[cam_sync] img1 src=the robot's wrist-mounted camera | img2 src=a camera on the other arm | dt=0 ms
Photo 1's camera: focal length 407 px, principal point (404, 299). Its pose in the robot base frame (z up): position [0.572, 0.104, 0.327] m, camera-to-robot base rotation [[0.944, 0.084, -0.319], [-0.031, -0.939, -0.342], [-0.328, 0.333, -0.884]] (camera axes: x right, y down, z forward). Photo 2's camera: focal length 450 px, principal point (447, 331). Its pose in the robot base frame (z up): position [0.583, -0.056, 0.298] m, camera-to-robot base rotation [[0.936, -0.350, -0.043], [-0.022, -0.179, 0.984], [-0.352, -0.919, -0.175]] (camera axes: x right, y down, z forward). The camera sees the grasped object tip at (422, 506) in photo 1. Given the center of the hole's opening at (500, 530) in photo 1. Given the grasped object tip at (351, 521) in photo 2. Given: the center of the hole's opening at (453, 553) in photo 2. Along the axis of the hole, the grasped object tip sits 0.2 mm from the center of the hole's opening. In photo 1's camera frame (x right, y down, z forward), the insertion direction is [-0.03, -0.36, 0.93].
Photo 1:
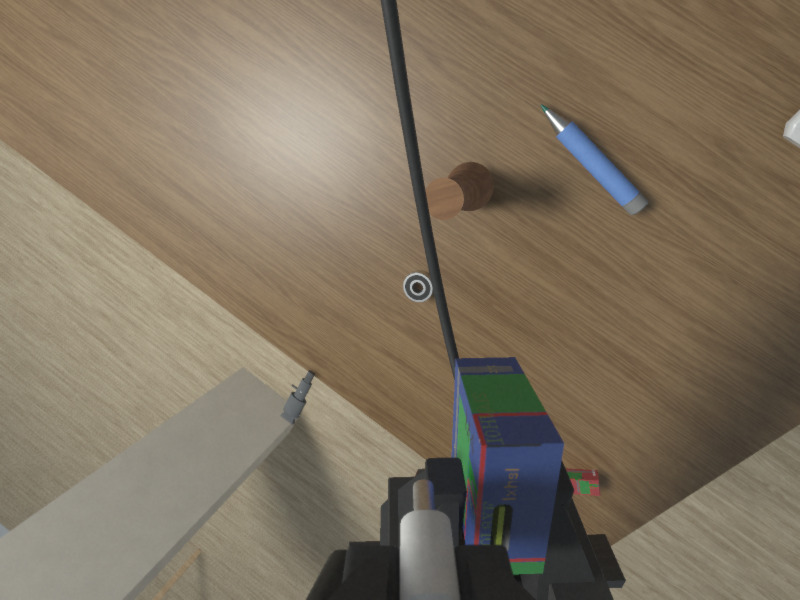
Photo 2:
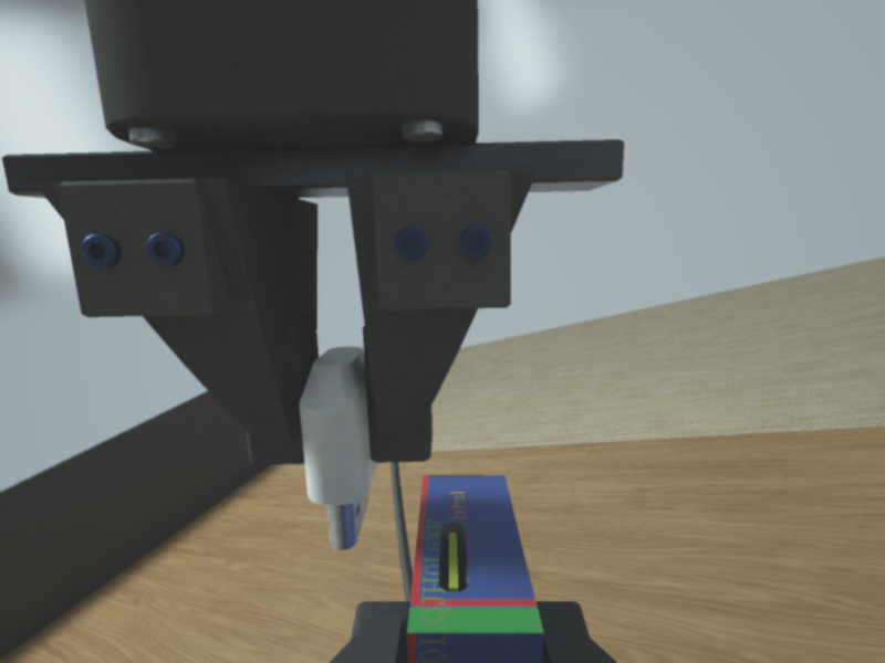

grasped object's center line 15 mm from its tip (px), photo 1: (426, 567)
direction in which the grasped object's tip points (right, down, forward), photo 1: [0.00, -0.36, 0.93]
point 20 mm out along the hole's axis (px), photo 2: (453, 447)
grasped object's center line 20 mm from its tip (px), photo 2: (344, 424)
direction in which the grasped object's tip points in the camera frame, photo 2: [0.02, 0.98, 0.20]
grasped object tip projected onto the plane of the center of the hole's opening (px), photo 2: (351, 522)
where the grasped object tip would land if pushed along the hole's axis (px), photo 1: (422, 505)

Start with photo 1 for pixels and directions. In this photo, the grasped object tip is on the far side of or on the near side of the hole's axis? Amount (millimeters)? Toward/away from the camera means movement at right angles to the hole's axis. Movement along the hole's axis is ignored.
near side, 12 mm

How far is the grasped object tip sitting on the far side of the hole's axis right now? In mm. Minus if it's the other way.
-12

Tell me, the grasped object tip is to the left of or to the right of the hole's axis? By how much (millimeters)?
left, 18 mm

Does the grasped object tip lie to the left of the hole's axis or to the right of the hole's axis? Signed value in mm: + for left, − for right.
18

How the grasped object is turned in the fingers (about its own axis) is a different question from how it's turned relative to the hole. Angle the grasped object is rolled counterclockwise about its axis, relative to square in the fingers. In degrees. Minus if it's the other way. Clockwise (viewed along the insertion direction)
0.0

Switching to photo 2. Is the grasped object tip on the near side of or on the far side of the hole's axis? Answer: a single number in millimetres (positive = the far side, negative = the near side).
11
